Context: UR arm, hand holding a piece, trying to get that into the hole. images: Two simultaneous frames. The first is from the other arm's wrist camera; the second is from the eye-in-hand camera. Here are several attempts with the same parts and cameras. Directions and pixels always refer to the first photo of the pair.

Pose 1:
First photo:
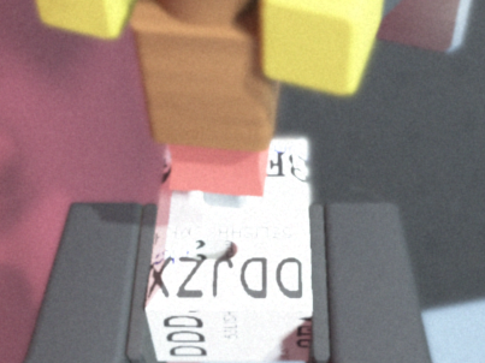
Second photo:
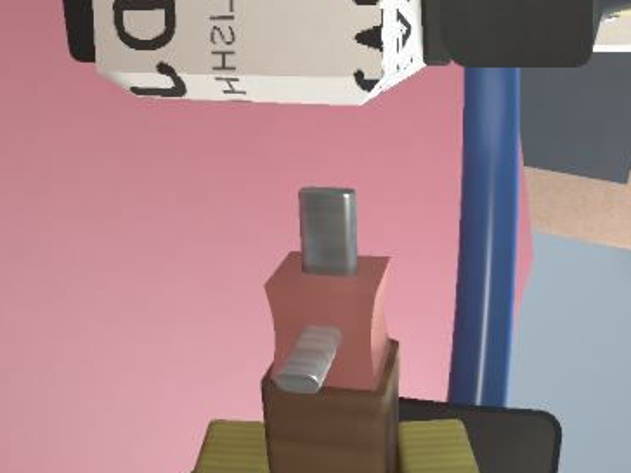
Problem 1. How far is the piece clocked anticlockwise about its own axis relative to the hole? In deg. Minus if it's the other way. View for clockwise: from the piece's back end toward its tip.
-6

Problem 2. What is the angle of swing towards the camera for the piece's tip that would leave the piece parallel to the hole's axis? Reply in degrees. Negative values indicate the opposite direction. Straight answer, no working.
0

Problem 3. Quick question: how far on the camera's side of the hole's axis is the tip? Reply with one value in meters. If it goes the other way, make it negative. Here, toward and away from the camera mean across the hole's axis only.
0.0003

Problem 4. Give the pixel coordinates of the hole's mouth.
(213, 248)

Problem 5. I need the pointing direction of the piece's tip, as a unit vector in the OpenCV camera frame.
[0.01, 0.73, 0.68]

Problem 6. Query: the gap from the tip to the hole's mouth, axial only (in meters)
0.0102 m

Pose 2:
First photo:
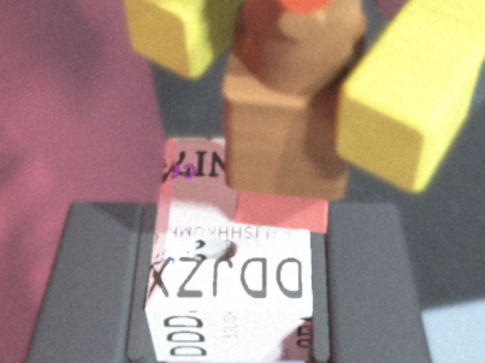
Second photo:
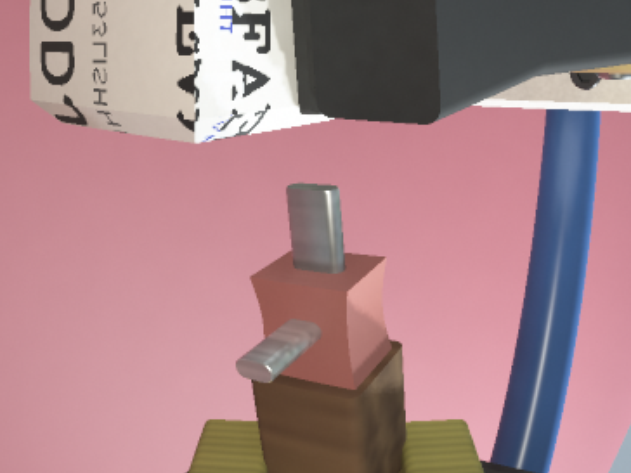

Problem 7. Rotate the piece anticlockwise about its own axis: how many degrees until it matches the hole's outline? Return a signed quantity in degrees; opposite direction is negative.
5

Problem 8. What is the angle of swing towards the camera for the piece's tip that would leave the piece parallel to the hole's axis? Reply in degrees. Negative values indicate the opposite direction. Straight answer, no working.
5

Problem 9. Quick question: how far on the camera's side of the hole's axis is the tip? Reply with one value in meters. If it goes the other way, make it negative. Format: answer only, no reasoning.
0.0009

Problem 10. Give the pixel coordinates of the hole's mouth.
(213, 248)

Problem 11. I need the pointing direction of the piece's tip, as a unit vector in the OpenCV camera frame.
[-0.03, 0.67, 0.74]

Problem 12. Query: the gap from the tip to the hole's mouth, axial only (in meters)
0.0059 m

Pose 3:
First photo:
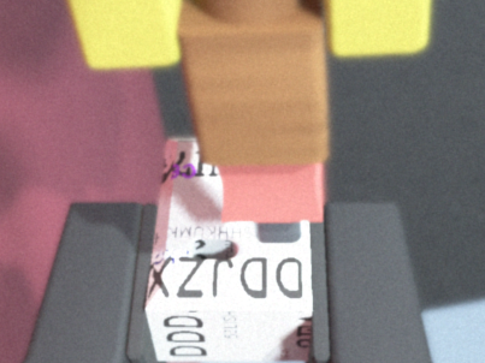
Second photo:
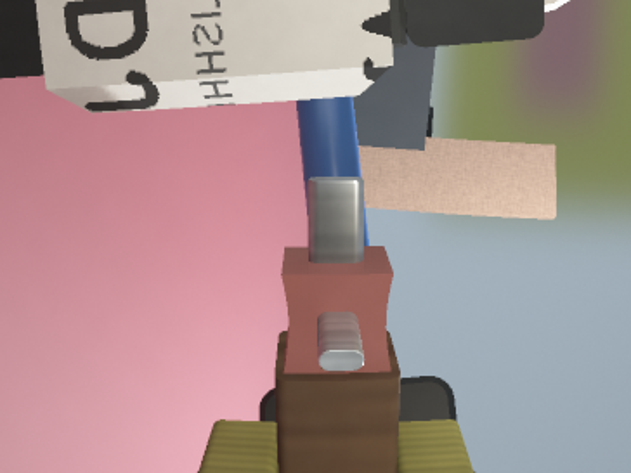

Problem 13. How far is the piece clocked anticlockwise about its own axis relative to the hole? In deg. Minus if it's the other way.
-2

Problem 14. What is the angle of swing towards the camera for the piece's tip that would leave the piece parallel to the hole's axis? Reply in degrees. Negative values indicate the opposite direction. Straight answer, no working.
-7

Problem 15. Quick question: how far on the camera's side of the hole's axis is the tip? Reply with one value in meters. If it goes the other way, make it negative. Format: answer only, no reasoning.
0.0055

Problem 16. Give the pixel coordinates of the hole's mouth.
(213, 248)

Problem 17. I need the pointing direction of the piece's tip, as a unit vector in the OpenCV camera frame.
[0.08, 0.80, 0.59]

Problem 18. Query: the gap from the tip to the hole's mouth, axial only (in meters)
0.0115 m

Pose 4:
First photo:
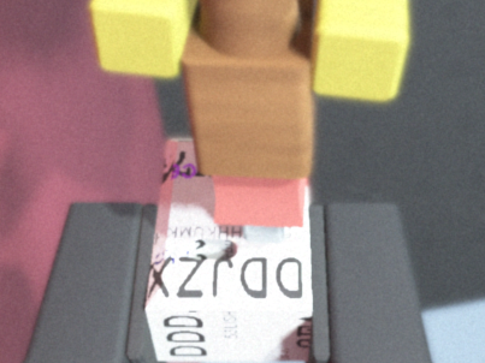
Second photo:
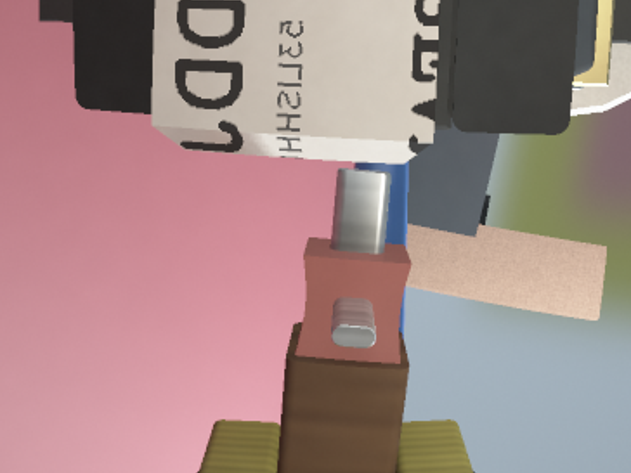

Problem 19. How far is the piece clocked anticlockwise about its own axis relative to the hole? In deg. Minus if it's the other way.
-5

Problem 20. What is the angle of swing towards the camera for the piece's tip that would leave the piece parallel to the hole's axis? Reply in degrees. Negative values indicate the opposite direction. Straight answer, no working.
-6

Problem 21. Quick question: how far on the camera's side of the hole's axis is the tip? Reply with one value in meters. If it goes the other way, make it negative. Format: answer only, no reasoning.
0.0012

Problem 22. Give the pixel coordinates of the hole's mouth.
(213, 248)

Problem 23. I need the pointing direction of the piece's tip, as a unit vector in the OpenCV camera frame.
[0.04, 0.79, 0.61]

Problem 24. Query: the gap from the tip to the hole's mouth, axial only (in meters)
0.0038 m

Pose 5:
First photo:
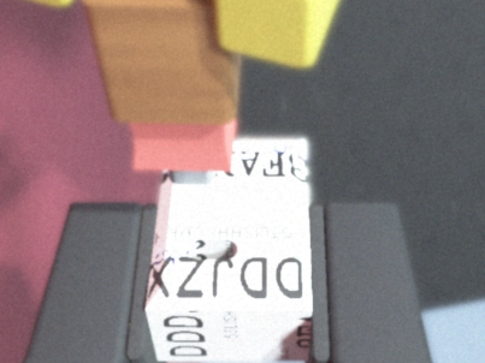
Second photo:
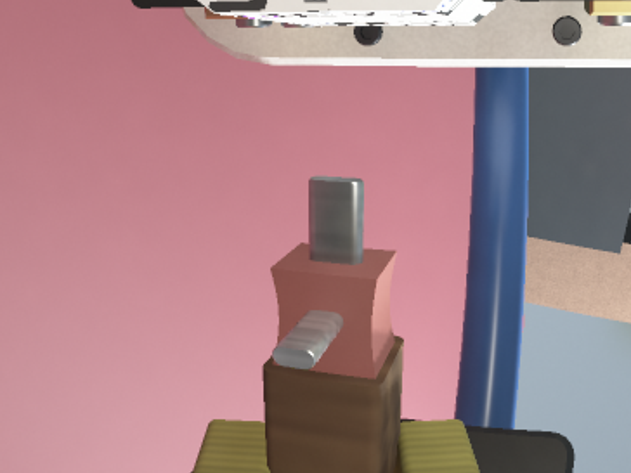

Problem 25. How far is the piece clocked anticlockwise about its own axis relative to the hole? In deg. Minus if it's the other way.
-2

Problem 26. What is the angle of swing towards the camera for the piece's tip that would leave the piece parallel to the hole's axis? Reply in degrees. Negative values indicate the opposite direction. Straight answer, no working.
2

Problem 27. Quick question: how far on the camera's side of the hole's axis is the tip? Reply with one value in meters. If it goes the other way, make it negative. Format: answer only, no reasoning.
-0.0009

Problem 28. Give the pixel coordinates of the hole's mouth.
(213, 248)

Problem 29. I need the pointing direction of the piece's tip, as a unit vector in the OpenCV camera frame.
[0.01, 0.71, 0.70]

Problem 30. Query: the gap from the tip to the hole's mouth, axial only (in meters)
0.0136 m

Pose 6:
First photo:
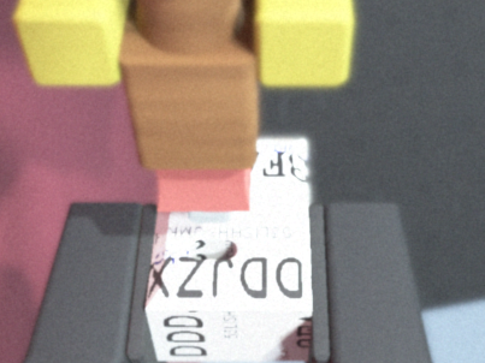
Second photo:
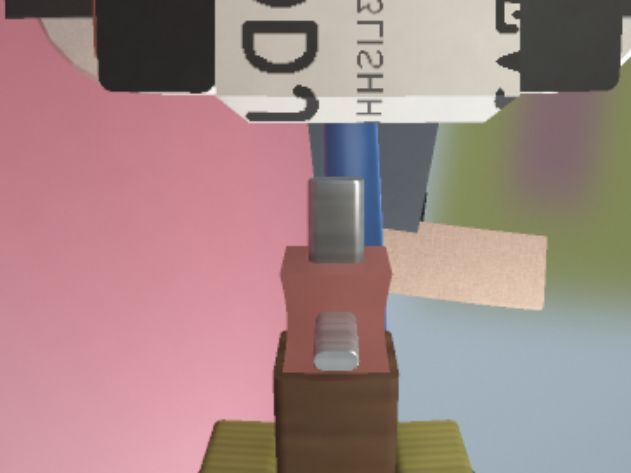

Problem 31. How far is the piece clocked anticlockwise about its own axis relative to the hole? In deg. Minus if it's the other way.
0

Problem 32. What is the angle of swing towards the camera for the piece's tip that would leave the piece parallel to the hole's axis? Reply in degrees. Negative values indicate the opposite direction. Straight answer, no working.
0

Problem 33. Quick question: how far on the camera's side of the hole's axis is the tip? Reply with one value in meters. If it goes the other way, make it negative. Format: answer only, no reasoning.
0.0000

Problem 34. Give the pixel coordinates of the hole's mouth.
(213, 248)

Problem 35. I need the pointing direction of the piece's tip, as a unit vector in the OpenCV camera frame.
[0.01, 0.73, 0.68]

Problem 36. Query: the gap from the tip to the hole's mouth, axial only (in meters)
0.0069 m
